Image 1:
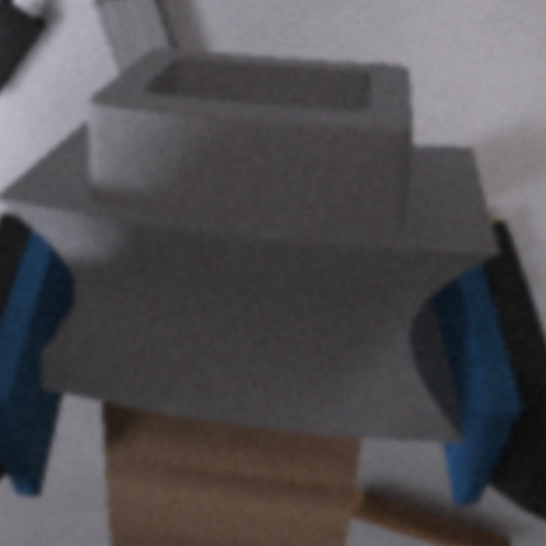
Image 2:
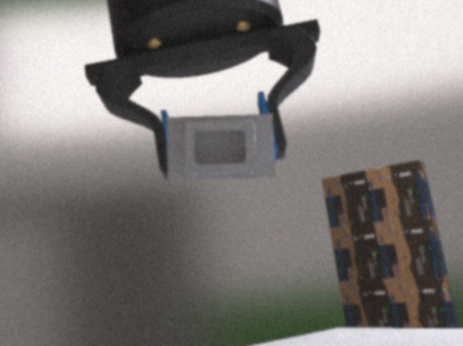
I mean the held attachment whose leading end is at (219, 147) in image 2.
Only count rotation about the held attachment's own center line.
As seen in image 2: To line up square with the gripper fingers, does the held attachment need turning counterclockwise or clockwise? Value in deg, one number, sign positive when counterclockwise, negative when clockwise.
+9

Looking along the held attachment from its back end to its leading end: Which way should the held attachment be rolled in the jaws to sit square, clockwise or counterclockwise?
clockwise
